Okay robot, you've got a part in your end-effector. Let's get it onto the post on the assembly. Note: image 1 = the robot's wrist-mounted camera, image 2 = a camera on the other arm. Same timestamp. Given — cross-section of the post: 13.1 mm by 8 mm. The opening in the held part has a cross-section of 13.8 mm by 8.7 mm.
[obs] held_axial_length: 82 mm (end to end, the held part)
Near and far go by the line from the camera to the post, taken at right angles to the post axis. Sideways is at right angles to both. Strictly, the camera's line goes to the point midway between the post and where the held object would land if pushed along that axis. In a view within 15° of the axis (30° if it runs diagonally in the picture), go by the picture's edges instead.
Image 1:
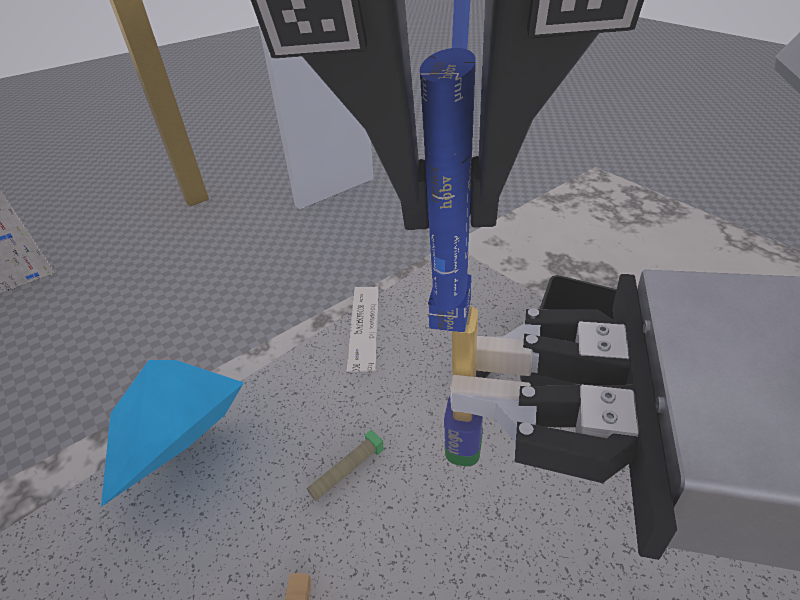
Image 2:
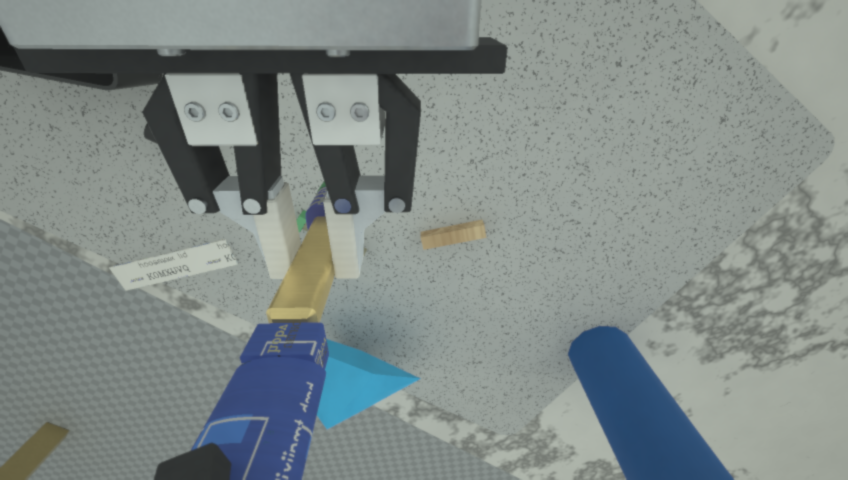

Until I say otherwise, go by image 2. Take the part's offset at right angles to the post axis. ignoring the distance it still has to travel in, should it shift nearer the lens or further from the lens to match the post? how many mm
nearer the lens, 4 mm
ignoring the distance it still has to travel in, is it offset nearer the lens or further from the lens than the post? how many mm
further from the lens, 4 mm
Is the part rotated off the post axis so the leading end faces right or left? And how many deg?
0 degrees
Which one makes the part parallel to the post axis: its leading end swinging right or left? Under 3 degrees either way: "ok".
ok
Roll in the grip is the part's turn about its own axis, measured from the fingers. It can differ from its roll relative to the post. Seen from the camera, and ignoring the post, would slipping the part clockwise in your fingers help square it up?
No
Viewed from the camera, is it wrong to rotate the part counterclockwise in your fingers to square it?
No
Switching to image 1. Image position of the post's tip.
x=465, y=315
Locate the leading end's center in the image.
x=450, y=313
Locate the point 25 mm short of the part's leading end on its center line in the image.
x=449, y=256
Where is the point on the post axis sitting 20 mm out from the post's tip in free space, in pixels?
x=465, y=270
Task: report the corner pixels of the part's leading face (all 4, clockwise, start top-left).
x=437, y=295, x=471, y=298, x=464, y=333, x=428, y=329
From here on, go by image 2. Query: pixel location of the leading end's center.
x=294, y=339
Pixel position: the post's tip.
x=290, y=324
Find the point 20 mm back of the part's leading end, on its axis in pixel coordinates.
x=268, y=405
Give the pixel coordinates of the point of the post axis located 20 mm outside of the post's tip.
x=263, y=389
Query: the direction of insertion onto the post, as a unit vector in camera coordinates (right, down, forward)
[-0.02, -0.50, 0.86]
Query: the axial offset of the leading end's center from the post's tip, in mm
0 mm
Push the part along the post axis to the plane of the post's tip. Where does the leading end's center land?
x=294, y=338
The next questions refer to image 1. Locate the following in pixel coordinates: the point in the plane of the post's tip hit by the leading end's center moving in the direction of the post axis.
x=450, y=313
